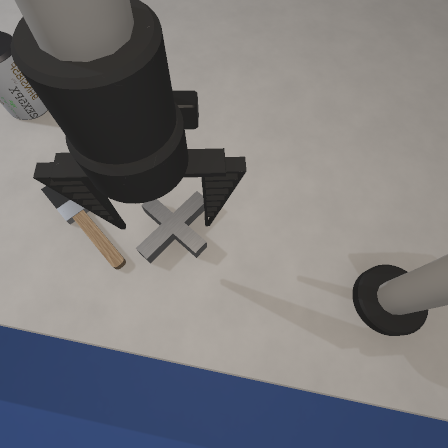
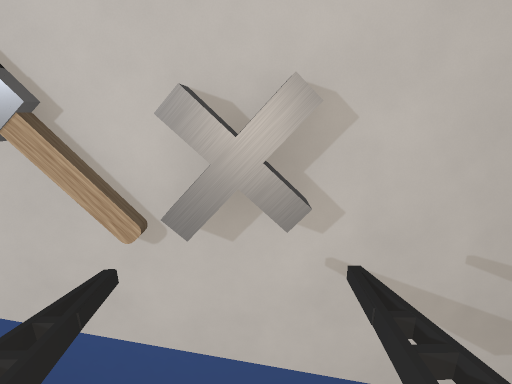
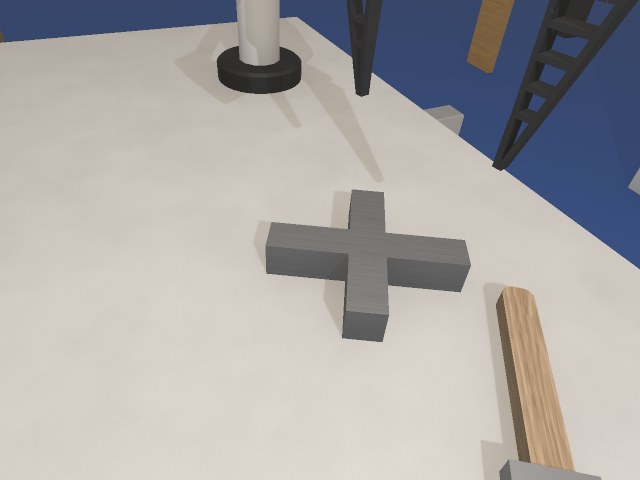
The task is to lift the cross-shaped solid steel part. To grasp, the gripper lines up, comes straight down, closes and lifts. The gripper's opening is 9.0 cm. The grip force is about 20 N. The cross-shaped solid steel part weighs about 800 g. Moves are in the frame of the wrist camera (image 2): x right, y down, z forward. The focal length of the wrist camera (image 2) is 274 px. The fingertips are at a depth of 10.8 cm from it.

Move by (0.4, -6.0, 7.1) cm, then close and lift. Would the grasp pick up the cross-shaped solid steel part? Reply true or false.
true

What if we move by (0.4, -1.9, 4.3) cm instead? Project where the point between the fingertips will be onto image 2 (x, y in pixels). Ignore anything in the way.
(246, 216)

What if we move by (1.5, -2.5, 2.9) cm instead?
(268, 205)
